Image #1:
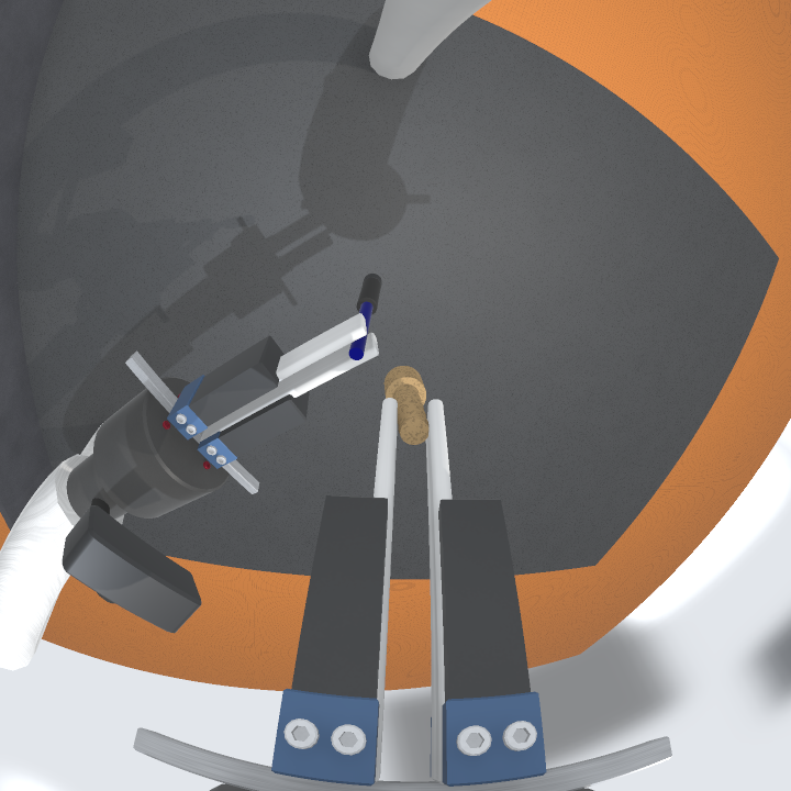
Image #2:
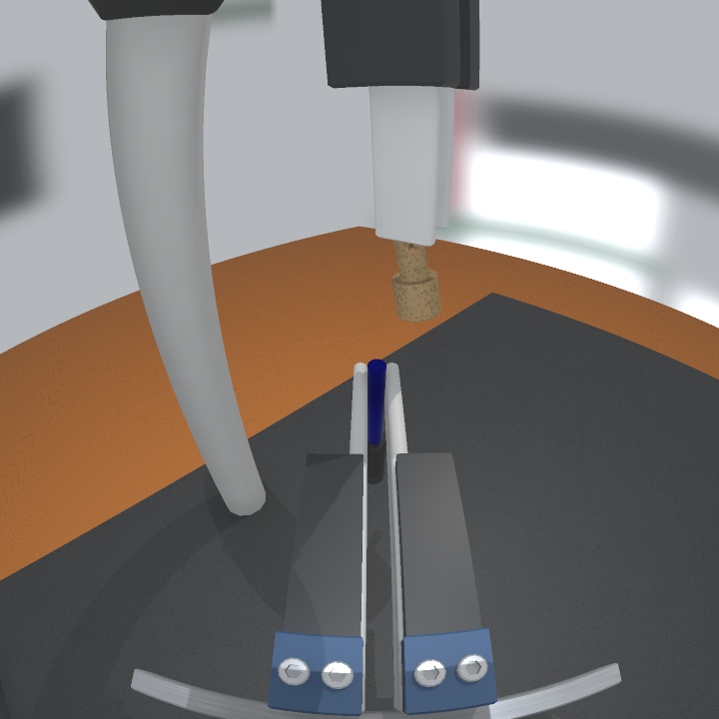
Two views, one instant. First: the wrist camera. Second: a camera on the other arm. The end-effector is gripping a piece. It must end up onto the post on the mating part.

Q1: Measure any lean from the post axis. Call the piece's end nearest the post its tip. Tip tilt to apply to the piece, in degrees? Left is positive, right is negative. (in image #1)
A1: -4°
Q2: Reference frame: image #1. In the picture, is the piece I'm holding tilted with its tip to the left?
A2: Yes
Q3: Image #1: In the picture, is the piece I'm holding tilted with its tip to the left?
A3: Yes
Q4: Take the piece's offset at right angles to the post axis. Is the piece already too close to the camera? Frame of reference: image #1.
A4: No
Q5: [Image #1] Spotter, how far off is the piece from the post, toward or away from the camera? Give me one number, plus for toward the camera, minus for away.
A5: -4.3 mm
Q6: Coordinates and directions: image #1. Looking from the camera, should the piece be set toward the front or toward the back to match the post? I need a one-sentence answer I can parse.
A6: It should be set toward the front.
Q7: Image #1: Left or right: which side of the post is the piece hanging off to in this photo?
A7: right
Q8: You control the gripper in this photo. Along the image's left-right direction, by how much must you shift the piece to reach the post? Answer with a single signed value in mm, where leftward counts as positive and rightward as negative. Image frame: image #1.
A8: +22.1 mm
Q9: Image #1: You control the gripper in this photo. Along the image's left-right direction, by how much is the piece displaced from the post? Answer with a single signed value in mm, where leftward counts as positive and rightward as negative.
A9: -22.1 mm
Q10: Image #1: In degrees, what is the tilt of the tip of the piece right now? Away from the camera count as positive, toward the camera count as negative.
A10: +15°
